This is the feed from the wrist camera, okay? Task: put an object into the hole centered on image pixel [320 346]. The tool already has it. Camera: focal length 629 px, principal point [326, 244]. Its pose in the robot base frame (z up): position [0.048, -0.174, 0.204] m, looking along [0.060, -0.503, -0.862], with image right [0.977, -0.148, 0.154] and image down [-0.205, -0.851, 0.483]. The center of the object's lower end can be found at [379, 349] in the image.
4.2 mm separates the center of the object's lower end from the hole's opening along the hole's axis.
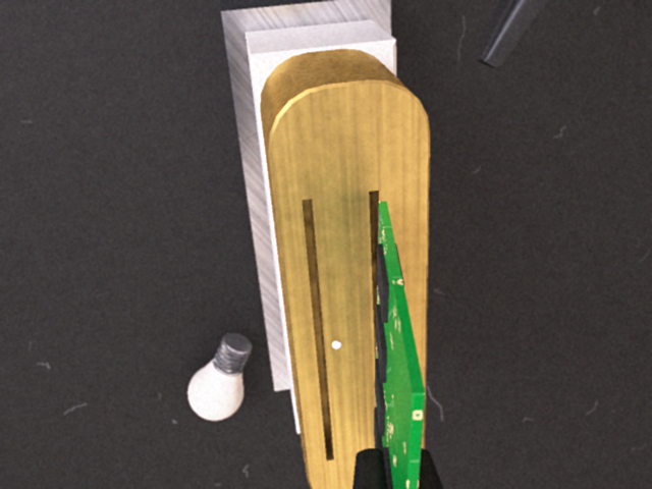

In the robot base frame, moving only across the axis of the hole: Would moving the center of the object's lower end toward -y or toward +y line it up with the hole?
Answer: +y

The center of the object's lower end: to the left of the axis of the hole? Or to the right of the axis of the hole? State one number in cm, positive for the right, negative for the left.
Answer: 1.30

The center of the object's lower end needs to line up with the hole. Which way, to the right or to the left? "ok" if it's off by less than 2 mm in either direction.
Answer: Left

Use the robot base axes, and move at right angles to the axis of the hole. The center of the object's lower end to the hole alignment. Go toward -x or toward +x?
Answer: -x

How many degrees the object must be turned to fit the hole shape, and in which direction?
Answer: 2° counterclockwise

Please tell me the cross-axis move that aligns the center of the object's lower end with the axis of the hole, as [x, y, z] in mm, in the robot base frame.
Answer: [-13.1, 1.0, 0.0]

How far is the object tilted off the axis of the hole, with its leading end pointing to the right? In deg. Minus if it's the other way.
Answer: 9

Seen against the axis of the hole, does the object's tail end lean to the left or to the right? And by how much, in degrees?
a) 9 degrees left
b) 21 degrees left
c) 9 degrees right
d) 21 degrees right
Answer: a

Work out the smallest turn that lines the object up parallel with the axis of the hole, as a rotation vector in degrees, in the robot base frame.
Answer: [0, 9, 0]
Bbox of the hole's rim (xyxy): [302, 203, 334, 457]
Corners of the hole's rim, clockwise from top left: [302, 205], [312, 203], [334, 456], [326, 457]
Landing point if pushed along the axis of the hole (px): [375, 338]
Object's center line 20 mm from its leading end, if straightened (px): [401, 411]
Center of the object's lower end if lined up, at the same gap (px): [322, 358]
